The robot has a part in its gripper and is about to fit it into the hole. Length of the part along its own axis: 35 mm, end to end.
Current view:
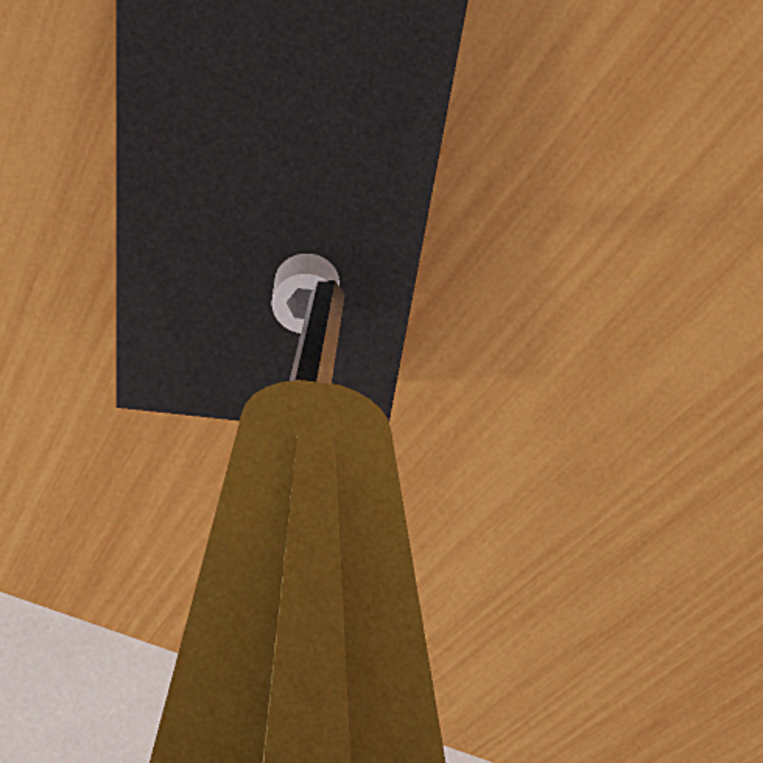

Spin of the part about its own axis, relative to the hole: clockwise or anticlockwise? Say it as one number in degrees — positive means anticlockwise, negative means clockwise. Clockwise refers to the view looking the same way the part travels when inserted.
10.6
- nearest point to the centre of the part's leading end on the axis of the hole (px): (305, 314)
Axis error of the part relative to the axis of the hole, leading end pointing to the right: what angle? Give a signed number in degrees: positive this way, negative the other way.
4.5
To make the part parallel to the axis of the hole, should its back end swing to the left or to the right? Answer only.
right
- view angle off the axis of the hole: 28.1°
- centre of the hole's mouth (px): (305, 304)
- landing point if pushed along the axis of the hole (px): (327, 284)
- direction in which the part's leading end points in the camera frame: [0.14, -0.41, 0.90]
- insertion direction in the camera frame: [0.06, -0.46, 0.89]
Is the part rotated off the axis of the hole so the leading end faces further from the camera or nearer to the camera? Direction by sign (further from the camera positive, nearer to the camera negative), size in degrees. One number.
2.7
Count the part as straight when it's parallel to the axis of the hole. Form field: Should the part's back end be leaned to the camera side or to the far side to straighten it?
The back end should be leaned 2.7° to the far side.
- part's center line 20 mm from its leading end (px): (311, 376)
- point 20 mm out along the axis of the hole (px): (300, 393)
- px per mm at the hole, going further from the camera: 7.0
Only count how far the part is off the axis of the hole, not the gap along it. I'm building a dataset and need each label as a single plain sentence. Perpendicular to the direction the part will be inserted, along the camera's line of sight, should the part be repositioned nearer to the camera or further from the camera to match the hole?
It should be repositioned further from the camera.
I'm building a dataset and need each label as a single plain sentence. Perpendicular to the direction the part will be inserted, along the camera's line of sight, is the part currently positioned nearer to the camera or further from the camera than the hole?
It is positioned nearer to the camera.
